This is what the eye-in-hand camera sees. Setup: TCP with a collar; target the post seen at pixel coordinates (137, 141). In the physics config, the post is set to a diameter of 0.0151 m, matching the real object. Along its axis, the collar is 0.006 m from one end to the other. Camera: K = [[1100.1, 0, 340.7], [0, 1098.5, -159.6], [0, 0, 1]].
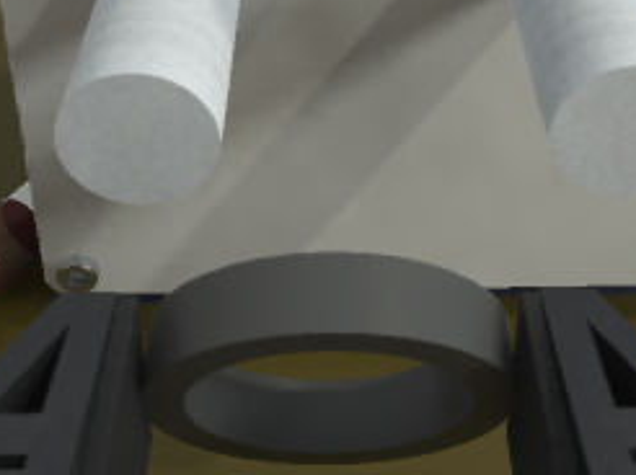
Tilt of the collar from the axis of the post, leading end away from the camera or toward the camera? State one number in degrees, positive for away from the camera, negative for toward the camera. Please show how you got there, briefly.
If it were straight, the collar would be seen about 49° from end-on
It's seen about 69° from end-on
Its back end leans 69 - 49 = 20° away from the camera, so its leading end points toward the camera
Answer: -20
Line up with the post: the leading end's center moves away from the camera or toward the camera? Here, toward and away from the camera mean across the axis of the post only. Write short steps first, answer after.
Leading end at [329, 330], post at [137, 141]
Gap along the axis ≈ 11.4 mm
Pushed straight on, it lands at [328, 231]
Its miss has a component of 73.6 px away from the camera
Scale that way ≈ 8.31 px/mm
Offset = 73.6 / 8.31 = 8.9 mm
Answer: Toward
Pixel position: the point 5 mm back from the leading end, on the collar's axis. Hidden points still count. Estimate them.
[329, 392]
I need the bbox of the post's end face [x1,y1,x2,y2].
[53, 73, 220, 204]
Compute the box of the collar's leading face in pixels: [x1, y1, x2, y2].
[148, 250, 508, 393]
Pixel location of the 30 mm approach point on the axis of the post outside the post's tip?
[66, 445]
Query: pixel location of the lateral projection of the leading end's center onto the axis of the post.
[115, 235]
